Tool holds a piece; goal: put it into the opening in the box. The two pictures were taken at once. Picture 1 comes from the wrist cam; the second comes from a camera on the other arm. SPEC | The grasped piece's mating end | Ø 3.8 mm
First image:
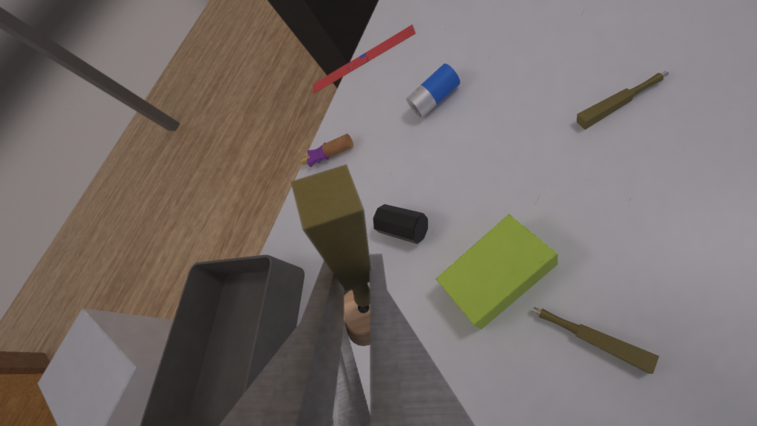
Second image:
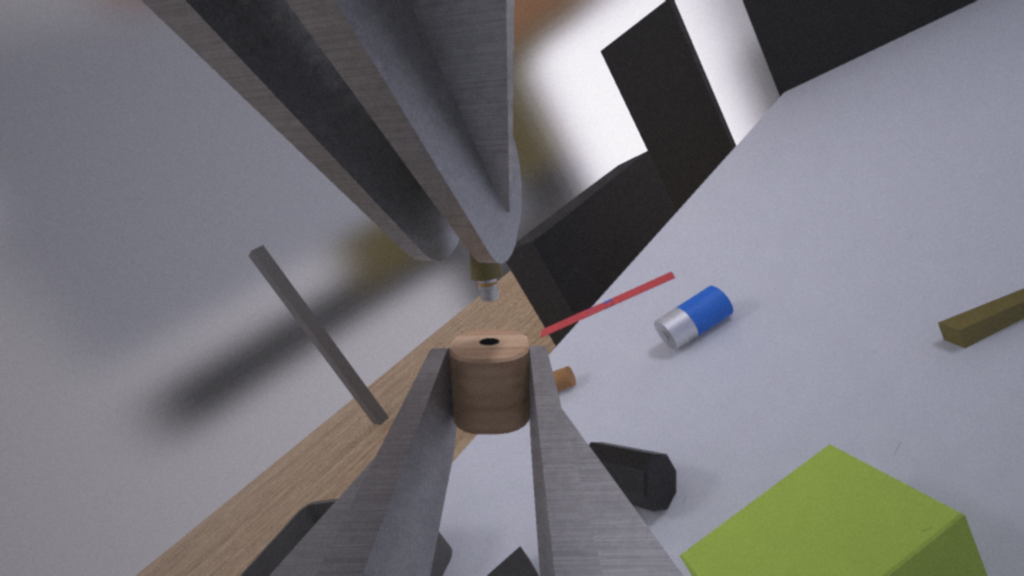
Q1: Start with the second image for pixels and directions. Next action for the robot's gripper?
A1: Tilt the piece's rear end 5° right and 3° farther from the camera, pivoting on its leading end. Shift the piece 1.6 mm farther from the camera. Then slide it straight in.
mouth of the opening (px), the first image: (363,307)
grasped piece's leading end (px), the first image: (365,300)
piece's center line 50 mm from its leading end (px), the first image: (339,232)
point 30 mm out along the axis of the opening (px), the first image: (359,271)
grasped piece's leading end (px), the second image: (489,298)
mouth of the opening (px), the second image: (489,341)
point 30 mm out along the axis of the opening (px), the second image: (483,195)
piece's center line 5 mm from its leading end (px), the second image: (486,274)
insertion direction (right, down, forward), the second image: [0.02, 0.97, 0.25]
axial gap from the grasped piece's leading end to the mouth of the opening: 9.9 mm
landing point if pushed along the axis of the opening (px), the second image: (491,344)
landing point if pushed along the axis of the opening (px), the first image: (366,310)
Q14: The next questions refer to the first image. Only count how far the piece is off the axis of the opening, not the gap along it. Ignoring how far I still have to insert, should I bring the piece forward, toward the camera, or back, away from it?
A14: I should bring it back.
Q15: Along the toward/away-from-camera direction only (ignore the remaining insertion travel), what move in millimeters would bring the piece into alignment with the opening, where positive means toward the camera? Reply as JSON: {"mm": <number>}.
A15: {"mm": -1.4}
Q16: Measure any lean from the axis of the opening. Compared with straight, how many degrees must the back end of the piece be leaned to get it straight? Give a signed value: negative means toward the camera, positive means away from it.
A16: +4°
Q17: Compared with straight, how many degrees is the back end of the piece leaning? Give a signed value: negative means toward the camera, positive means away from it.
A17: -4°
